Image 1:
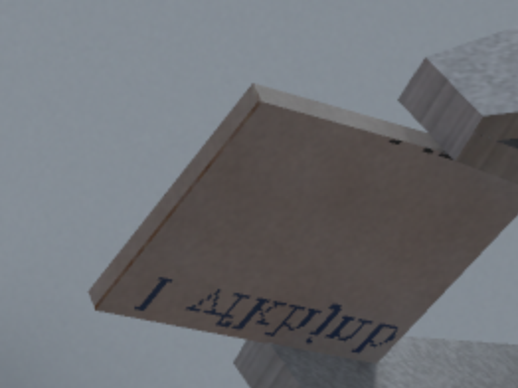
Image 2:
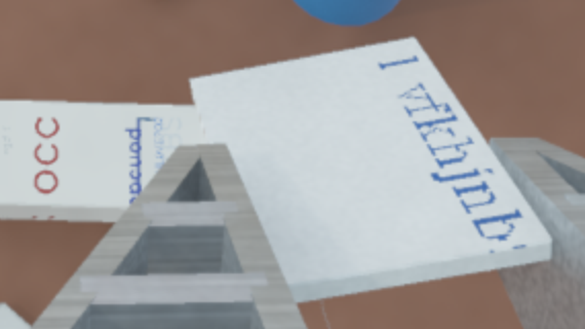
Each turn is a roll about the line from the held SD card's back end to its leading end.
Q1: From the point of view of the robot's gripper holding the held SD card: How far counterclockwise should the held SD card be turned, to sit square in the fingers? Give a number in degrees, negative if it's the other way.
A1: -11
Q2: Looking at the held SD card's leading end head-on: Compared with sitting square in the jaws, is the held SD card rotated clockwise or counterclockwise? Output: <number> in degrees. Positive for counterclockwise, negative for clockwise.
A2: -11
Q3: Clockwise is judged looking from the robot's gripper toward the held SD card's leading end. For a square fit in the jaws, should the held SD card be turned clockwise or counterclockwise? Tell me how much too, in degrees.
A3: 11° clockwise
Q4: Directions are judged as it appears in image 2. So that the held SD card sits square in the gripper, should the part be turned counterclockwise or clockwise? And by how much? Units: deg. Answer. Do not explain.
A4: 11° clockwise
